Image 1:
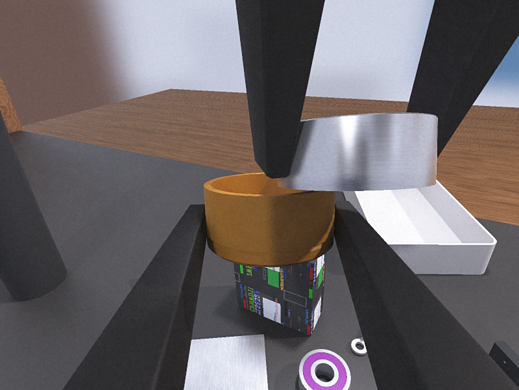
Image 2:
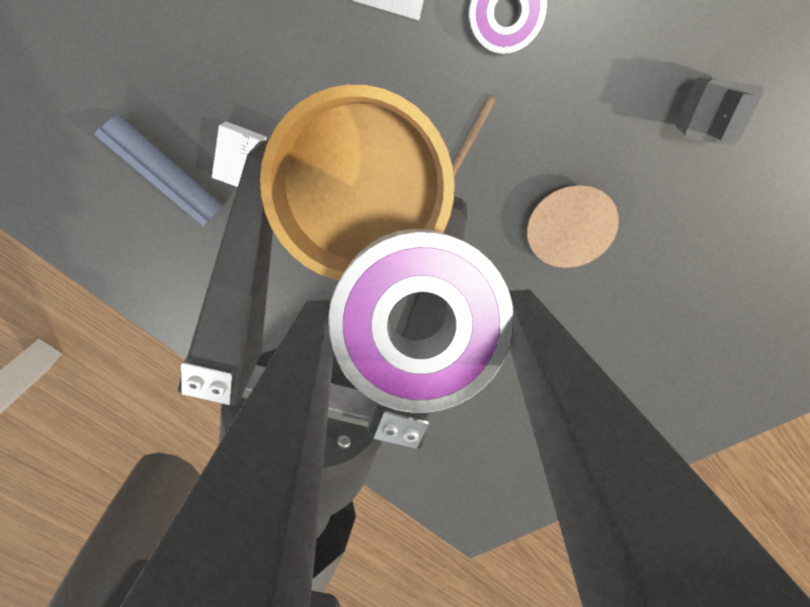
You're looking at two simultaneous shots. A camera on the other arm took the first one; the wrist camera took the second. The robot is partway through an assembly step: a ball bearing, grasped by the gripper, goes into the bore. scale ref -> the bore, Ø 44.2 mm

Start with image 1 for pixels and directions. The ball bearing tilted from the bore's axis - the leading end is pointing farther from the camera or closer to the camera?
closer
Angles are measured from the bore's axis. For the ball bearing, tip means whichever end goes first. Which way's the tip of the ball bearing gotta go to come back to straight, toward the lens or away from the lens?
Away
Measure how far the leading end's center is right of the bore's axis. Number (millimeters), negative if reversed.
27.2
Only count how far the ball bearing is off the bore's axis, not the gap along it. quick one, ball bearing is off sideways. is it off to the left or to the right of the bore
to the right
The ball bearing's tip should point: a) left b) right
a
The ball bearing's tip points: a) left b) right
b
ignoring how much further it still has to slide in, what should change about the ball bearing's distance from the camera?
make it farther
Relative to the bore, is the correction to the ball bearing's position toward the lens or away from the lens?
Away from the lens
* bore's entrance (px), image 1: (269, 181)
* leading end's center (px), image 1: (351, 183)
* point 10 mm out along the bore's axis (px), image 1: (268, 155)
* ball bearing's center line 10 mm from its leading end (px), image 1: (351, 149)
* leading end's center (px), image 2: (416, 310)
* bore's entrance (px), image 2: (358, 189)
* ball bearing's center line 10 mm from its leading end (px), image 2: (419, 319)
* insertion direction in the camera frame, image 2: [-0.03, -0.30, 0.95]
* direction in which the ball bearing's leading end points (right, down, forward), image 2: [-0.04, -0.19, 0.98]
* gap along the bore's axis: 3.7 mm
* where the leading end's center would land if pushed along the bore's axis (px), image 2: (416, 306)
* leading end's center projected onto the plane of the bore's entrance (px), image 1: (350, 195)
